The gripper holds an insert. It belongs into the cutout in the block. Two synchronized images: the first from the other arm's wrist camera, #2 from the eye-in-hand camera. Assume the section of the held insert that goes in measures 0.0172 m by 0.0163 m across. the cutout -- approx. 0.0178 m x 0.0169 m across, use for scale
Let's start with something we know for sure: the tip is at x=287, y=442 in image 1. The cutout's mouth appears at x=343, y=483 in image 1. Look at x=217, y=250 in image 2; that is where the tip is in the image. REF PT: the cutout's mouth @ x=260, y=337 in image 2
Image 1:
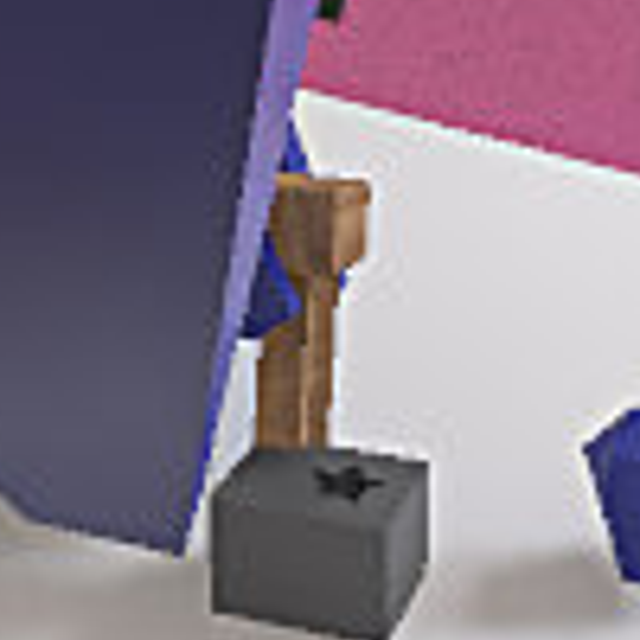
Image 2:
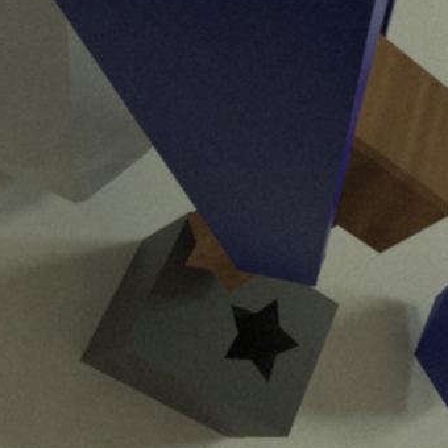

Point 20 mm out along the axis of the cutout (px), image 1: x=343, y=397
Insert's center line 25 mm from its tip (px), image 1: x=294, y=331
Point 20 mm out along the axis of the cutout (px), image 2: x=311, y=325
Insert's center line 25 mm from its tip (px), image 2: x=287, y=200
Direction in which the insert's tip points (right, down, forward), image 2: [-0.57, 0.35, 0.74]
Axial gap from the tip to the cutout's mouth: 1.7 mm
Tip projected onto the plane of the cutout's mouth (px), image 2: x=214, y=252
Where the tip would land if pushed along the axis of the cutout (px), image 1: x=287, y=449
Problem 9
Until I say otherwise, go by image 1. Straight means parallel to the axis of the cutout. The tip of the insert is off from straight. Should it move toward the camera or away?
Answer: away
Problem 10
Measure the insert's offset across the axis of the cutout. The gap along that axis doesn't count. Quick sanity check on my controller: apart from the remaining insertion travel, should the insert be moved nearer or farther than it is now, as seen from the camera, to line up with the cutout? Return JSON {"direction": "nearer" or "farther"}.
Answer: {"direction": "nearer"}
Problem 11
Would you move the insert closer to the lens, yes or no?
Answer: Yes
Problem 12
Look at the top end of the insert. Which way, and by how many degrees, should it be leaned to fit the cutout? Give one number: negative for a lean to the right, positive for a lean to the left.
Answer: +4°
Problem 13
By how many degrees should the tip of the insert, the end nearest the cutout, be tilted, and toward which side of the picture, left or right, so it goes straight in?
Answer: 4° to the right
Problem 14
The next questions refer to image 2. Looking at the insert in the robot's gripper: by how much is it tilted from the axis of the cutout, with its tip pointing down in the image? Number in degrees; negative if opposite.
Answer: 8
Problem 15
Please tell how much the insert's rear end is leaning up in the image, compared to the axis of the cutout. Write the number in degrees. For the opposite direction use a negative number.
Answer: 8
